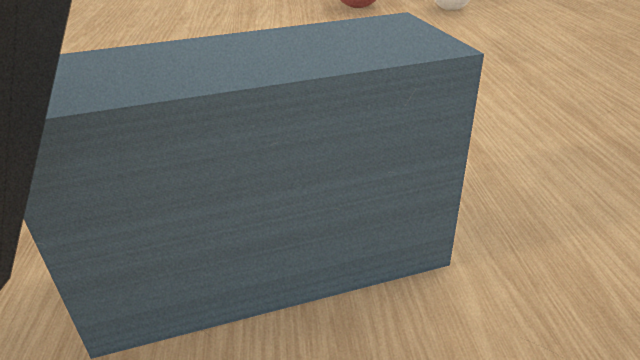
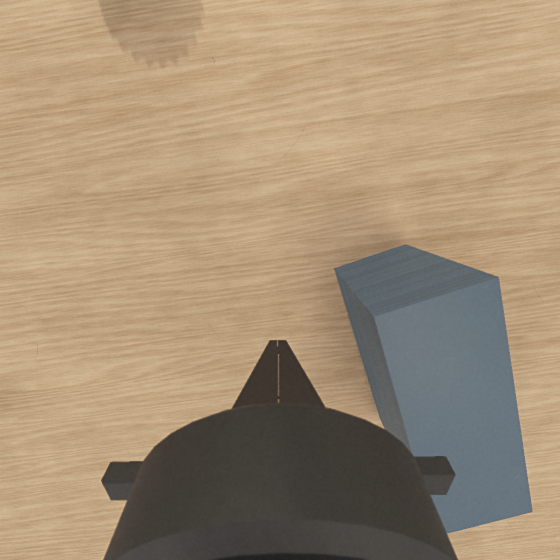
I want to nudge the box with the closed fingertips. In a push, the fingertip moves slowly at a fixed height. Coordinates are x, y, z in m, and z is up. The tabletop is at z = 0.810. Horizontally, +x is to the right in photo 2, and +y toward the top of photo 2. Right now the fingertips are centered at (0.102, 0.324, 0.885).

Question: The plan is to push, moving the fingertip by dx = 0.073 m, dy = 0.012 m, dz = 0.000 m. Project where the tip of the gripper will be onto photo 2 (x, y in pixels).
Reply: (434, 321)

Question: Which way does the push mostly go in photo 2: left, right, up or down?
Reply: right

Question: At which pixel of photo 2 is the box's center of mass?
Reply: (418, 372)

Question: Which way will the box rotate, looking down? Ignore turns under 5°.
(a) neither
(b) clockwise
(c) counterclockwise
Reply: b

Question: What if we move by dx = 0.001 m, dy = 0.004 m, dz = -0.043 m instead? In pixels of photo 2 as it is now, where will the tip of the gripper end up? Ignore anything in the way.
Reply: (279, 305)

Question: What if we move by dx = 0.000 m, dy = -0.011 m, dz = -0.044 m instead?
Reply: (277, 326)

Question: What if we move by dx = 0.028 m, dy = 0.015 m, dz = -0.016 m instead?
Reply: (332, 304)
